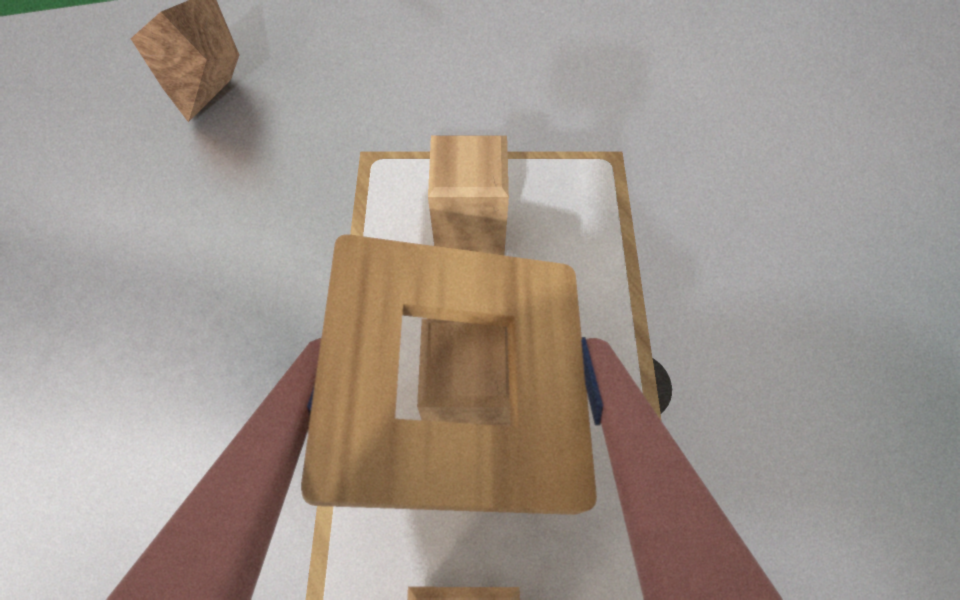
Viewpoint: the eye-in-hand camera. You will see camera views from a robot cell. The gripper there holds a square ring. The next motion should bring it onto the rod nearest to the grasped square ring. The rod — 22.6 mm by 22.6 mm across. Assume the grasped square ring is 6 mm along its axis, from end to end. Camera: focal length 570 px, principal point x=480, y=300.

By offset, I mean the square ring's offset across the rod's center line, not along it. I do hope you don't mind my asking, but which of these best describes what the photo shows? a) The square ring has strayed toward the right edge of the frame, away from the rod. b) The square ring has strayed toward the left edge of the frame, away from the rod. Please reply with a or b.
b

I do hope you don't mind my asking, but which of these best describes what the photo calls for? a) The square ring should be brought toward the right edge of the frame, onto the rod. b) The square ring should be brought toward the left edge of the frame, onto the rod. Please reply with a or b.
a

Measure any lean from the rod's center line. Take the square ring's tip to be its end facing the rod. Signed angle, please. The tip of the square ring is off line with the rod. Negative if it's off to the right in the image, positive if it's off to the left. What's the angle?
14°

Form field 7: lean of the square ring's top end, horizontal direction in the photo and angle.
Right, 14°

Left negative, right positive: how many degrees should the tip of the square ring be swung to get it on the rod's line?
14°

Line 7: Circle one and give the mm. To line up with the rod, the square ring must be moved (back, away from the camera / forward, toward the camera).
Back, away from the camera, 7 mm
